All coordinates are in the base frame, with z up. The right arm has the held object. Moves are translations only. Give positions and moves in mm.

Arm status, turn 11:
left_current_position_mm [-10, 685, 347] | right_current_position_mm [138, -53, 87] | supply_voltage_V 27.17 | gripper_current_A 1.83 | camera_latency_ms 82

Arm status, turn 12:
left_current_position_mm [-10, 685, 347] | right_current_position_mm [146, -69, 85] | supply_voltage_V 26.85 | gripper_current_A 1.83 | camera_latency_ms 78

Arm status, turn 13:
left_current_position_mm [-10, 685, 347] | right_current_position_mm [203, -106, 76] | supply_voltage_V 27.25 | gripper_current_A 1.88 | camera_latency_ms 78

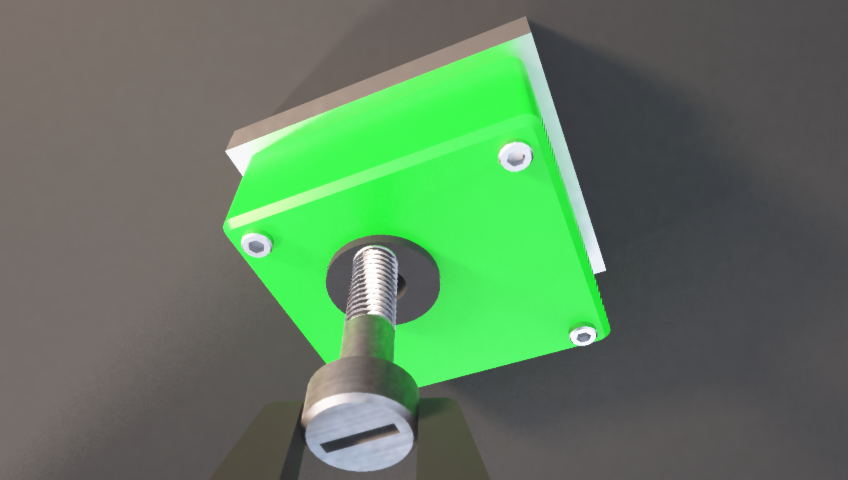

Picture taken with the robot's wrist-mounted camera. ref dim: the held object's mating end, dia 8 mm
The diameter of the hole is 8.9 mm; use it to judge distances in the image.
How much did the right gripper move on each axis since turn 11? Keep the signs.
[65, -53, -11]
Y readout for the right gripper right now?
-106 mm
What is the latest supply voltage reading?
27.25 V
